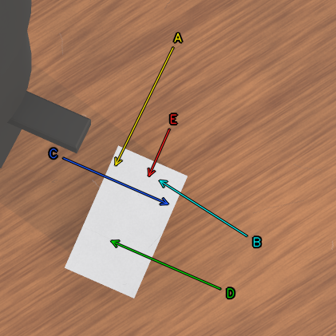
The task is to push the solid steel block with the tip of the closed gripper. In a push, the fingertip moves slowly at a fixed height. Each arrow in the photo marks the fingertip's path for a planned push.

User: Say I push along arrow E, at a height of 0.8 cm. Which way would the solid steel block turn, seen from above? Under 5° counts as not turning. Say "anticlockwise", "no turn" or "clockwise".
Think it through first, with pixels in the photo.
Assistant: The push goes from (169, 129) to (149, 175).
In the photo, it goes mostly down.
The center of mass is at (128, 220).
The push's line passes through the center of mass.
Pushing down, through the center of mass, slides it with almost no turn.
Answer: no turn
